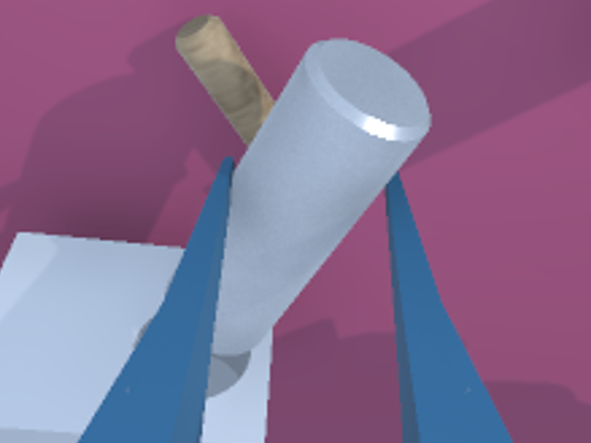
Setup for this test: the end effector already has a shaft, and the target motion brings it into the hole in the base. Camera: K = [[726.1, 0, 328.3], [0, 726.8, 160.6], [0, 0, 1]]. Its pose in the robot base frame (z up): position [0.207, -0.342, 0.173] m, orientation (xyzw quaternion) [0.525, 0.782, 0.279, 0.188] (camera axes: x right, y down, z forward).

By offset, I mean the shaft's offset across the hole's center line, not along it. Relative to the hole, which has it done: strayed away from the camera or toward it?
away

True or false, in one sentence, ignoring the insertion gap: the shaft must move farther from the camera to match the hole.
False, it must not move farther from the camera.

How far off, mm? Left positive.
-6 mm

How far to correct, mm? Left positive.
6 mm

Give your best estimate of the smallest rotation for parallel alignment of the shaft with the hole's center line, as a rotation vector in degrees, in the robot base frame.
[0, -1, 20]

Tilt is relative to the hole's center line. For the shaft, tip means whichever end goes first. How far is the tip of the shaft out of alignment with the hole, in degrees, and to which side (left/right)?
20 degrees, left

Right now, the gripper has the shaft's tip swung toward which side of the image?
Left

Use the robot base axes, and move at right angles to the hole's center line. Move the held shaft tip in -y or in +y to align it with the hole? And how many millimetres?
5 mm -y

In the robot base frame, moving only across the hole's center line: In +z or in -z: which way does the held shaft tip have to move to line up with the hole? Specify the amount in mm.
8 mm +z

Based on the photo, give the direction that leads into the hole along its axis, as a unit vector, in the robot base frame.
[0.97, 0.24, 0.00]

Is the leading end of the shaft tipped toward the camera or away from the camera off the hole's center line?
Away

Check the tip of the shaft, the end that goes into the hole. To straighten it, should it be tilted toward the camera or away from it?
Toward the camera
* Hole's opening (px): (193, 348)
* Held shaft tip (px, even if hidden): (215, 309)
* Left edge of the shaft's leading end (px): (169, 298)
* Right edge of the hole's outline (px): (251, 349)
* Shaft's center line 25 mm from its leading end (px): (252, 256)
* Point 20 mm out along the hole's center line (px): (194, 302)
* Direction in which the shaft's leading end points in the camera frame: [-0.47, 0.67, 0.58]
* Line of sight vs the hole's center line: 36°
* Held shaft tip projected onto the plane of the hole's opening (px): (214, 327)
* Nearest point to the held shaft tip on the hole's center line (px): (193, 331)
